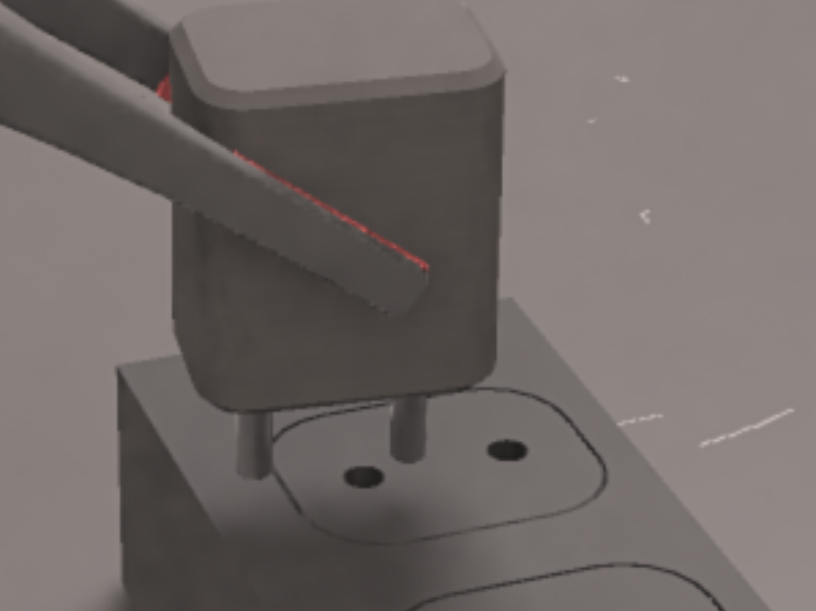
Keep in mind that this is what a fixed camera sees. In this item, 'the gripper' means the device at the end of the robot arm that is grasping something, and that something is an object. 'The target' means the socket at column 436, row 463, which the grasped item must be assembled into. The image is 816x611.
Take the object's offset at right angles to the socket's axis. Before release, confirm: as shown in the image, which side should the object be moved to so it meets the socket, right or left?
Right
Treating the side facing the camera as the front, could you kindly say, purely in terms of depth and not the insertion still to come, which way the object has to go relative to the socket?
Toward the back
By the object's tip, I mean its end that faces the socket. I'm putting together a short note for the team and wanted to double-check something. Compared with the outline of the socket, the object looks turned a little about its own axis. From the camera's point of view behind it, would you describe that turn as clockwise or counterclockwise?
Clockwise
